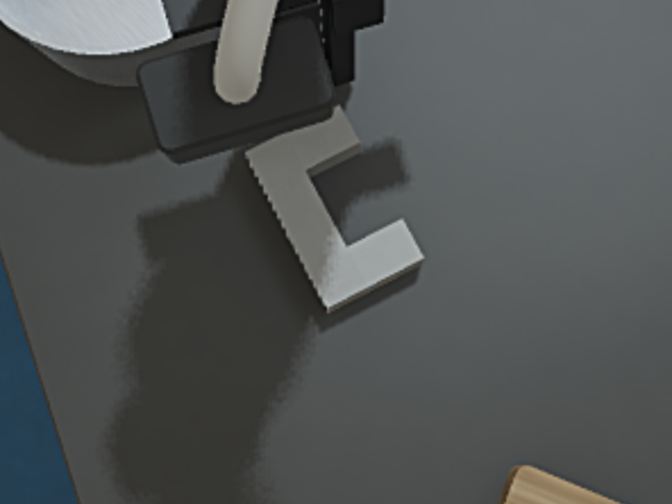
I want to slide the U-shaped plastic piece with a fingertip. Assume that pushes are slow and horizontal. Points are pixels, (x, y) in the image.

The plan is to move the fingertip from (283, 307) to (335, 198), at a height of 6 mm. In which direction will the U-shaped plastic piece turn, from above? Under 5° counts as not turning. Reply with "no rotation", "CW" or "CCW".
CCW
